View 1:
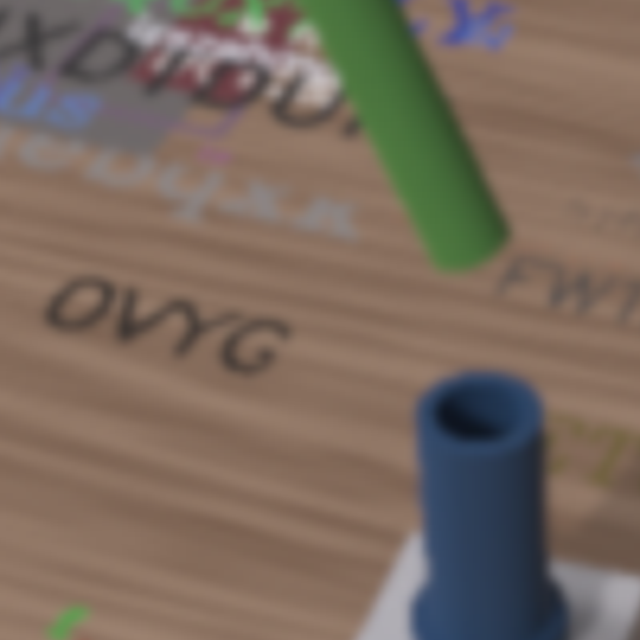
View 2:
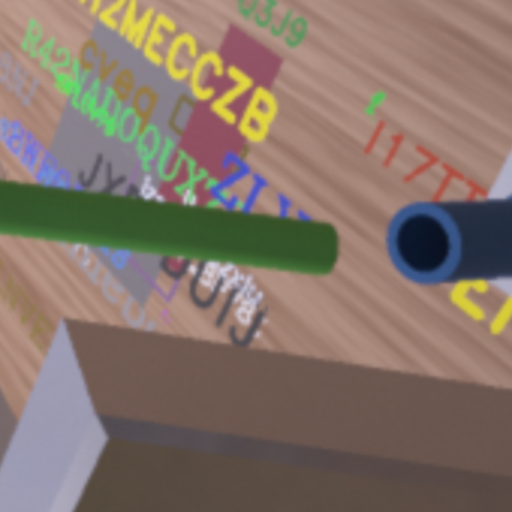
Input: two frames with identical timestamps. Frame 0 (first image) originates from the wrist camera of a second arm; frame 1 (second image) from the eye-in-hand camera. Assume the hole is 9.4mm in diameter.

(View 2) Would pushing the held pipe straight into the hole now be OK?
Not yet. Swing the held pipe's tail end 11° toward the bottom of the picture and 19° toward the viewer, pivoting on its tip. Then slide it straight in.
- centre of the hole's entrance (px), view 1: (479, 412)
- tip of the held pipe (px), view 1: (471, 245)
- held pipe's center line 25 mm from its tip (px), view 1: (363, 30)
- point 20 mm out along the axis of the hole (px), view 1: (472, 255)
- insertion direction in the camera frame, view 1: [-0.03, 0.75, 0.67]
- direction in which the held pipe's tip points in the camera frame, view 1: [0.33, 0.74, 0.59]
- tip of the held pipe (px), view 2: (324, 249)
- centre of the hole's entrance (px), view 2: (422, 243)
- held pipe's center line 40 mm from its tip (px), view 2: (69, 215)
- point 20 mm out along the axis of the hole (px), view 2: (330, 248)
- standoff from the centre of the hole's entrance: 21.3 mm
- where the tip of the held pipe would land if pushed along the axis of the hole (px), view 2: (422, 243)
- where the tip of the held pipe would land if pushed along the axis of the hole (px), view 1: (479, 412)
